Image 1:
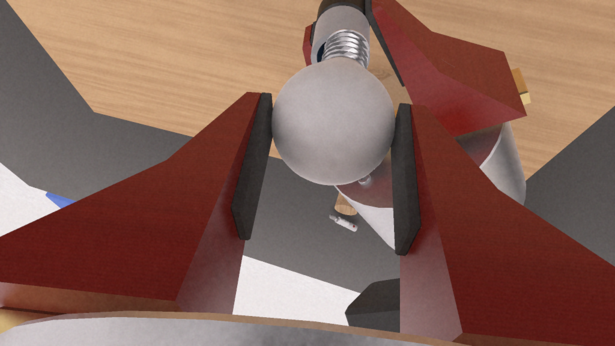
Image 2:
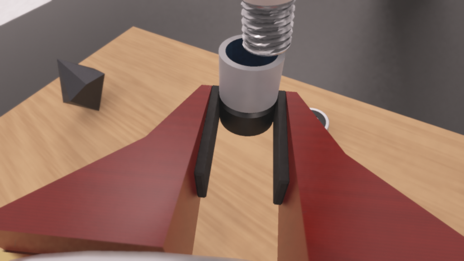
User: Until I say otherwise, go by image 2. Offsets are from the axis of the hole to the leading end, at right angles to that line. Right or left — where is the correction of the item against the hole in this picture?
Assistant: Left

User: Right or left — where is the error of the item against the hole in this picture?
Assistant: Right

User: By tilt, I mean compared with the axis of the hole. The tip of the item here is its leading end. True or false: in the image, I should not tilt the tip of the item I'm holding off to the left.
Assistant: False

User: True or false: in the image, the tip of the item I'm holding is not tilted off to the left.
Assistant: True

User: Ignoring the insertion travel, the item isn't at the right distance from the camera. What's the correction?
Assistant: Bring it closer to the camera.

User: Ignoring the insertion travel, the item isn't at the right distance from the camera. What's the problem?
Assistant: It's too far from the camera.
